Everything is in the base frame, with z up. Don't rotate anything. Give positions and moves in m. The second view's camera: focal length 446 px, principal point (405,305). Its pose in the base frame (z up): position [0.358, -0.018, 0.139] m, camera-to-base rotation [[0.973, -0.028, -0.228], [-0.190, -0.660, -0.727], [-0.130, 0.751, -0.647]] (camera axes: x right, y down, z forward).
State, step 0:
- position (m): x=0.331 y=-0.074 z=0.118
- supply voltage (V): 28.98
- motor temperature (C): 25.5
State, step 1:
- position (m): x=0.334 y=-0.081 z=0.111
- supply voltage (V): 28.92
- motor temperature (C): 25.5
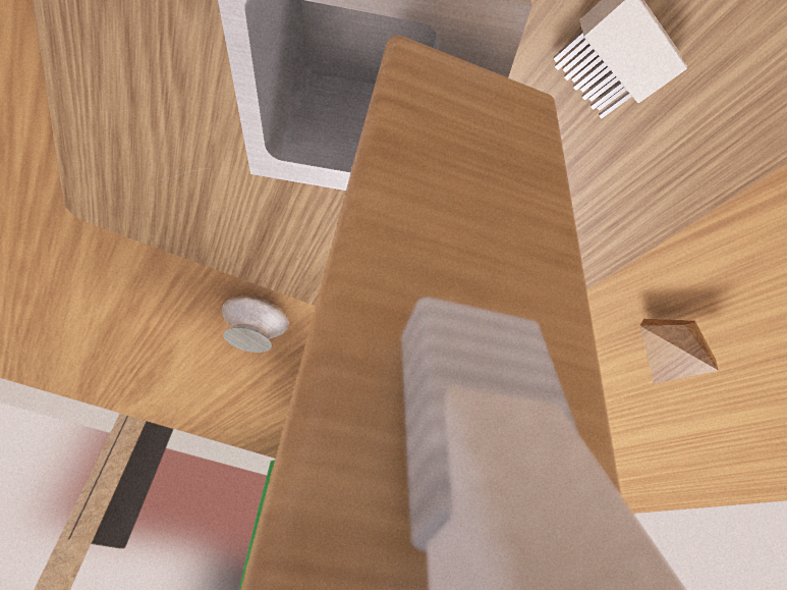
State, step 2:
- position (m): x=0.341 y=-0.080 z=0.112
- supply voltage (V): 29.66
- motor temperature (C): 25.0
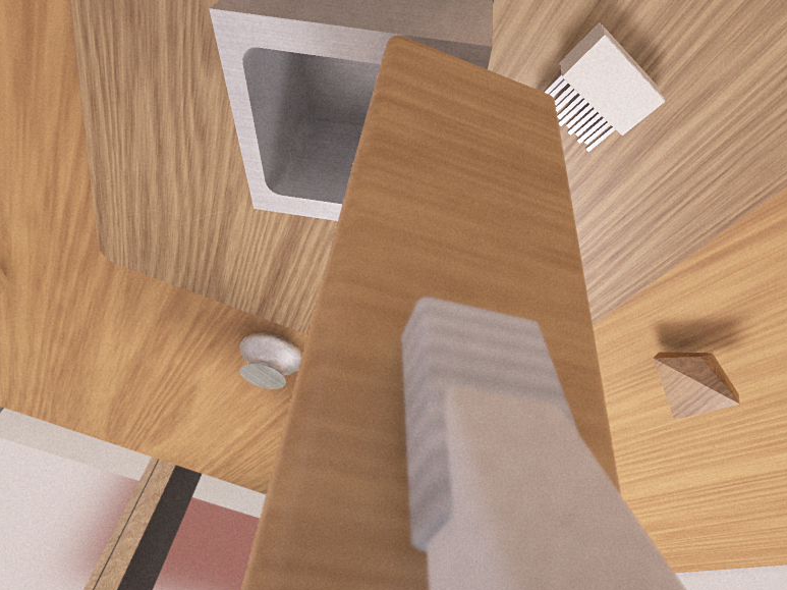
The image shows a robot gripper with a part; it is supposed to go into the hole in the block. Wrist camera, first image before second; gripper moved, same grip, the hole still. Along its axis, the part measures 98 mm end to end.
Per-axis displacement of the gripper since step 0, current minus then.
x=0.010 y=-0.006 z=-0.006
